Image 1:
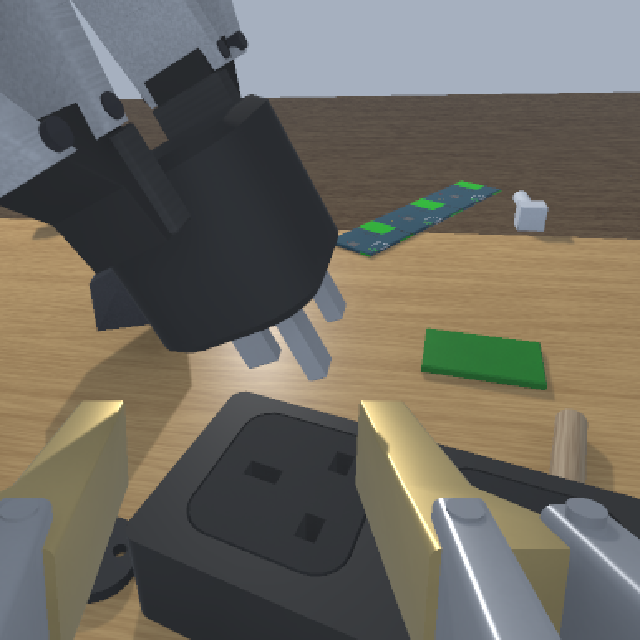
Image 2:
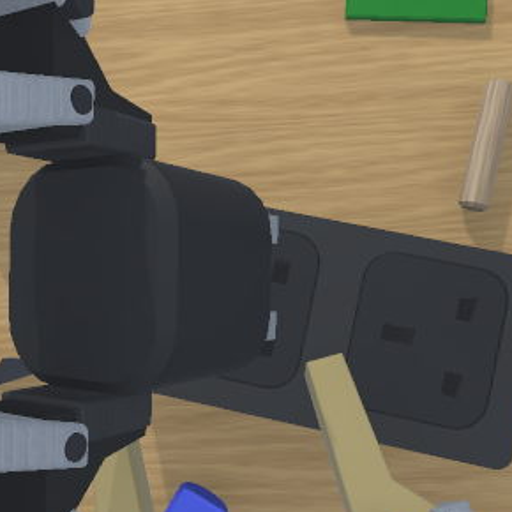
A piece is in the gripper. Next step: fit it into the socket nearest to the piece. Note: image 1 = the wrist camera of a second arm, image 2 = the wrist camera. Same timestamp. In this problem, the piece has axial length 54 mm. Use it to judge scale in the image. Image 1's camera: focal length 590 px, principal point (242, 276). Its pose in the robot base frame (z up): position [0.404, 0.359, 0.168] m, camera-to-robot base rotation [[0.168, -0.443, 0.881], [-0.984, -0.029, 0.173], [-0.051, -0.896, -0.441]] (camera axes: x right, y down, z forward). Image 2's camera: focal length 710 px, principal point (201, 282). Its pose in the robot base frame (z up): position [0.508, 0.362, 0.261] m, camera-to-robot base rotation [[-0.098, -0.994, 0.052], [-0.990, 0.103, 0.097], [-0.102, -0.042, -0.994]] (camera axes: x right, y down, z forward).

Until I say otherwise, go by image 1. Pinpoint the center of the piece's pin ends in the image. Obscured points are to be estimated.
(293, 352)
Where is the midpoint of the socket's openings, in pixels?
(290, 481)
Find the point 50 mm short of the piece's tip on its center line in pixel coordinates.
(178, 164)
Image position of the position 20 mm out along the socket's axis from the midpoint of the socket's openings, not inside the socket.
(289, 418)
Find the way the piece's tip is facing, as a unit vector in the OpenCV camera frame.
[0.50, 0.81, 0.30]
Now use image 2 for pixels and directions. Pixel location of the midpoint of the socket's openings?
(240, 301)
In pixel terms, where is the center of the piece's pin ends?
(234, 276)
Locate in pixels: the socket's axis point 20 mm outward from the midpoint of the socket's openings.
(237, 300)
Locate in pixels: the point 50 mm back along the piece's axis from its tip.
(94, 274)
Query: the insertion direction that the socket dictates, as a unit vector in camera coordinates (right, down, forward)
[0.10, 0.04, 0.99]
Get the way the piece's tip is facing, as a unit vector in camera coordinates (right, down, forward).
[0.55, 0.00, 0.84]
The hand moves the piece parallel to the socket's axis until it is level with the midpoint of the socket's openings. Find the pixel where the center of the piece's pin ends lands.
(241, 282)
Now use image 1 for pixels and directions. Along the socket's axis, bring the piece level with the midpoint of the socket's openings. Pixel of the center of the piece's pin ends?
(295, 465)
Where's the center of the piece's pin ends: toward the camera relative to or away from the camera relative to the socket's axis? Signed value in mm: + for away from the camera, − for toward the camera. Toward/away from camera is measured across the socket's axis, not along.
5.3
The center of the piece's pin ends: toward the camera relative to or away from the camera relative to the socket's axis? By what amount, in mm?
Away, 5.3 mm
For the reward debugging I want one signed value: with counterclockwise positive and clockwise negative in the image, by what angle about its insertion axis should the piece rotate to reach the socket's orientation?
-9.7°
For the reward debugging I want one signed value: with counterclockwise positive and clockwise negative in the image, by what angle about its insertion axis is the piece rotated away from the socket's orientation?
9.7°
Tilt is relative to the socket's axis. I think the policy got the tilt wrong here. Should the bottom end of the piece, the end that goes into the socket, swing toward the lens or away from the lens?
away
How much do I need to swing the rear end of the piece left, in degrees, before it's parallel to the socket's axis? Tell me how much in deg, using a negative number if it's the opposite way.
-27.2
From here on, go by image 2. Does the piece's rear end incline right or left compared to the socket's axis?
Left
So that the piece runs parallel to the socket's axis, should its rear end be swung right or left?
Right
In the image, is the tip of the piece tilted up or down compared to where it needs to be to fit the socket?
up
